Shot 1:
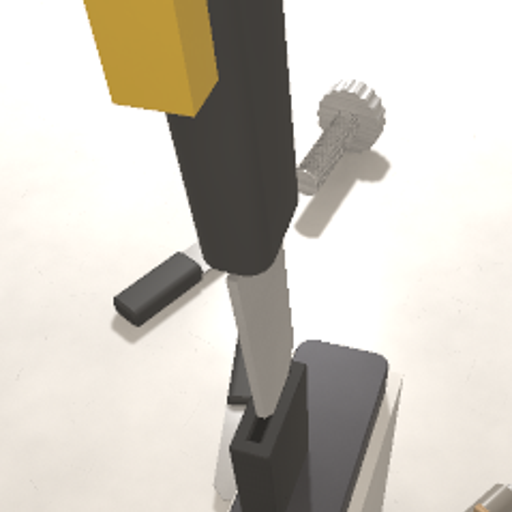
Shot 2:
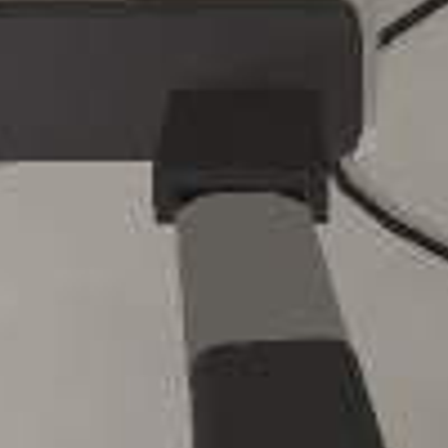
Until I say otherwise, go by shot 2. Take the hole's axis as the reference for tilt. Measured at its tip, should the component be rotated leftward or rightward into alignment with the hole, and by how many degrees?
Rightward, 6.4°

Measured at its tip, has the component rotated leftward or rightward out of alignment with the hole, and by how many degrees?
Leftward, 6.4°

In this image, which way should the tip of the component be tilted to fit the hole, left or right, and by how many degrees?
Right, 6.4 degrees

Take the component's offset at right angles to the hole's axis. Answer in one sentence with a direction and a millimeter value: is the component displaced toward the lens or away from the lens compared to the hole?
It is displaced 3.0 mm toward the lens.

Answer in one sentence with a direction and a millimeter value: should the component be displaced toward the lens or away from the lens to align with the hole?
It should be displaced 3.0 mm away from the lens.

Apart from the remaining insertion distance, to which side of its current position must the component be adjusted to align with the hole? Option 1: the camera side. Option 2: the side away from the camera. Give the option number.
2
